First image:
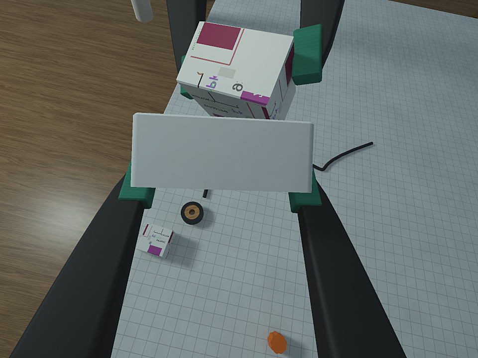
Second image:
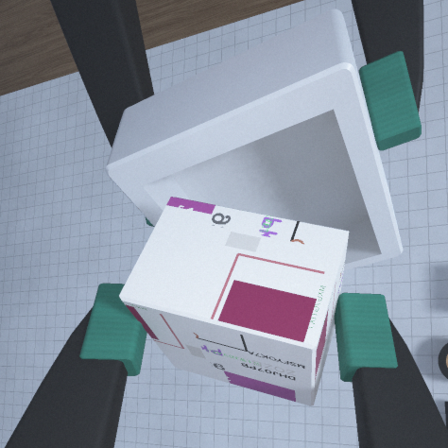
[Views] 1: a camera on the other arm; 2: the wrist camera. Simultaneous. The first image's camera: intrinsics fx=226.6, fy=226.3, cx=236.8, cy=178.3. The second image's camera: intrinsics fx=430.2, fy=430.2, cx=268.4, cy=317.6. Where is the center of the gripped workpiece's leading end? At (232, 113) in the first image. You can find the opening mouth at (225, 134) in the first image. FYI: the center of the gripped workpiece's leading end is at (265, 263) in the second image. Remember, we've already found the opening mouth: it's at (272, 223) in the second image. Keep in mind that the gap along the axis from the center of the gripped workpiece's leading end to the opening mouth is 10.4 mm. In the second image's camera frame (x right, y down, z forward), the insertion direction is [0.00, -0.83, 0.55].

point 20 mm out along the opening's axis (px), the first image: (226, 89)
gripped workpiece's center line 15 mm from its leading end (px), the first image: (244, 83)
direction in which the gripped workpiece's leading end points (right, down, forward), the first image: [-0.36, 0.93, -0.02]
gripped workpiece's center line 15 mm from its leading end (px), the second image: (245, 315)
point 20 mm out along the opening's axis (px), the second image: (273, 285)
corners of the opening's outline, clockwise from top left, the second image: (142, 186), (333, 109), (381, 254), (234, 294)
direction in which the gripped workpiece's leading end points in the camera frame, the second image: [0.30, -0.86, 0.41]
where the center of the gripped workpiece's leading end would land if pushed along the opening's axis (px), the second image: (265, 233)
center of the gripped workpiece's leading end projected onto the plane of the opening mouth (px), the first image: (232, 136)

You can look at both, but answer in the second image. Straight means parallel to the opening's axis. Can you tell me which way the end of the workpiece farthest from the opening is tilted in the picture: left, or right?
Left

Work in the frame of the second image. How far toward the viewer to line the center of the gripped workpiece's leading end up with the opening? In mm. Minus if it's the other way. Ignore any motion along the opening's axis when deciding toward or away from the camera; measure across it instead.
+3.6

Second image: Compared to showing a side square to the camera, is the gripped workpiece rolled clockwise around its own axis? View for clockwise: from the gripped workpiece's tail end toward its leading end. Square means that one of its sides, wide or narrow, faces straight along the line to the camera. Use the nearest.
no

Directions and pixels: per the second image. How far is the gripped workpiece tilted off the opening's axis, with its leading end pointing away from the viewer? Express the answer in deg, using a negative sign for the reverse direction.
-8.3

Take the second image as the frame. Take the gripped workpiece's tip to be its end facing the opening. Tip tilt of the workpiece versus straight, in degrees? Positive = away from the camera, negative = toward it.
-8.3°

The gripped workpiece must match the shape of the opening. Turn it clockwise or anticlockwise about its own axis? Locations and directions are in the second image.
anticlockwise

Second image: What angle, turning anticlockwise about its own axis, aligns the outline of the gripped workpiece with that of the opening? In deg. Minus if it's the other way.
+20.3

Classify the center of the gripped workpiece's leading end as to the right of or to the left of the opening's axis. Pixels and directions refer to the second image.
left

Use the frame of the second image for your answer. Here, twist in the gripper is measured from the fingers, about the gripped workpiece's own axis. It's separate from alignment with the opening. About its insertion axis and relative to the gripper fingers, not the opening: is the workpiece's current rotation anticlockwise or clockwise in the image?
anticlockwise

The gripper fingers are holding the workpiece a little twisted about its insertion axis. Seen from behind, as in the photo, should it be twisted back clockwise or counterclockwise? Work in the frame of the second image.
Clockwise
